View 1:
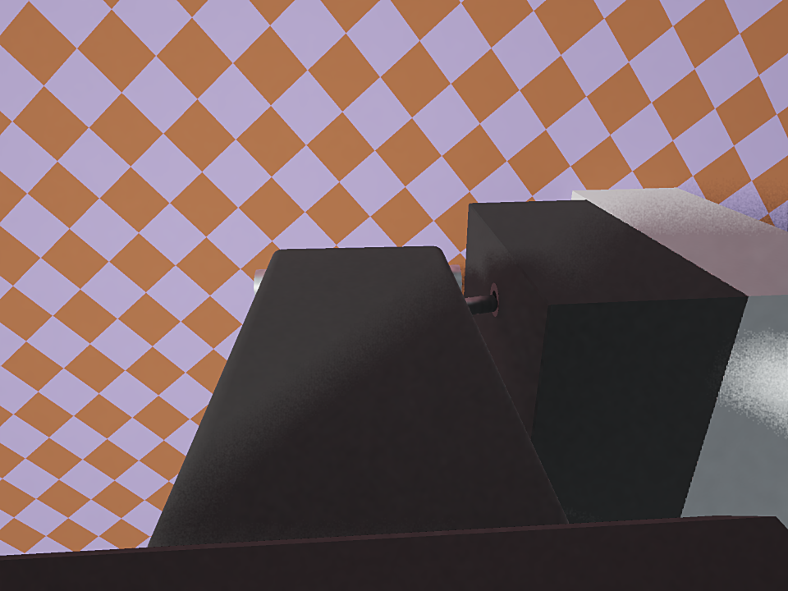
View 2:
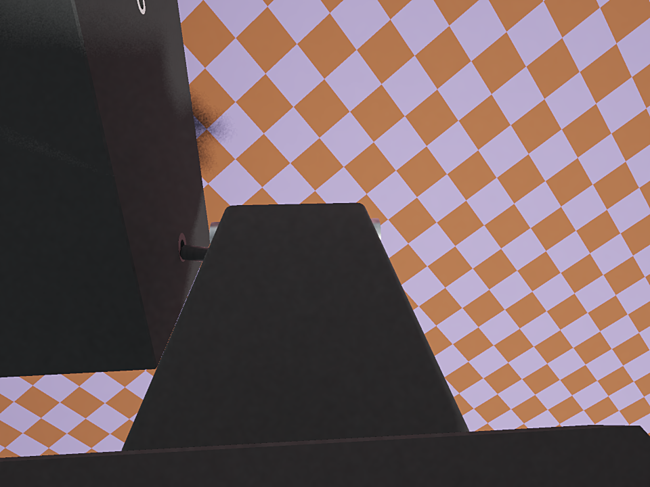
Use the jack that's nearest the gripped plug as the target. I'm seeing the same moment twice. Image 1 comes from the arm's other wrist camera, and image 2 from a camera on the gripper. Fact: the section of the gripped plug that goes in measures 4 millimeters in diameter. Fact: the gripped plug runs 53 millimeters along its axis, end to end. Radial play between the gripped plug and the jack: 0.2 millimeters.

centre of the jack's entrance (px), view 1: (494, 299)
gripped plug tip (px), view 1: (494, 302)
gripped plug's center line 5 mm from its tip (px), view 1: (475, 305)
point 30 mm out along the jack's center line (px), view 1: (365, 304)
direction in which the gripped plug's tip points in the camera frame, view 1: [0.94, -0.12, 0.31]
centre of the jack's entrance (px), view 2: (182, 247)
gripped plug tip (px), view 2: (182, 251)
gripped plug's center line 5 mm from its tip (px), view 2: (199, 254)
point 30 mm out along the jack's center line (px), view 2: (292, 243)
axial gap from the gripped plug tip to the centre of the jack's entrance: 0.05 cm
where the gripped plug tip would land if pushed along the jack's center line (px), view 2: (180, 252)
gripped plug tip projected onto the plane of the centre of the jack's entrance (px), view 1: (497, 302)
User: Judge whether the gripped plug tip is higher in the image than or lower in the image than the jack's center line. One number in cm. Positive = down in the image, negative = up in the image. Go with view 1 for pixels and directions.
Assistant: +0.07
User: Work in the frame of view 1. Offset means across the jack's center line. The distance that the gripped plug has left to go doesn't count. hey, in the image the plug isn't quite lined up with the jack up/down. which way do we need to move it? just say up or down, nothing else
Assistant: up
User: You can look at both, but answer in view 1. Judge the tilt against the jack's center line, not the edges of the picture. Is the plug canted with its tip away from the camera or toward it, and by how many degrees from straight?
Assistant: Tip away from the camera, 15°
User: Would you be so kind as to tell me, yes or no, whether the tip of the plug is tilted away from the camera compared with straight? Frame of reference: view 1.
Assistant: Yes
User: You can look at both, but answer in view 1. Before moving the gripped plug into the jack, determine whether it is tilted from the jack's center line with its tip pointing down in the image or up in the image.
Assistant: up
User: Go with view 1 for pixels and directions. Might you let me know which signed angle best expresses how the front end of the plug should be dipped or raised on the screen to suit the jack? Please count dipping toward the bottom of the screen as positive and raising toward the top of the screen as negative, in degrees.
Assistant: +5°
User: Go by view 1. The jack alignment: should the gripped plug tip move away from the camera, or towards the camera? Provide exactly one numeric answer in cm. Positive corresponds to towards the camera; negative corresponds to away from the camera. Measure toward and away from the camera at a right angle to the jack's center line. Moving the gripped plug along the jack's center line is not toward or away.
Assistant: -0.21
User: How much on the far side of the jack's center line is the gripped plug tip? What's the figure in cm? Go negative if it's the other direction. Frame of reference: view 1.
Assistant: -0.21
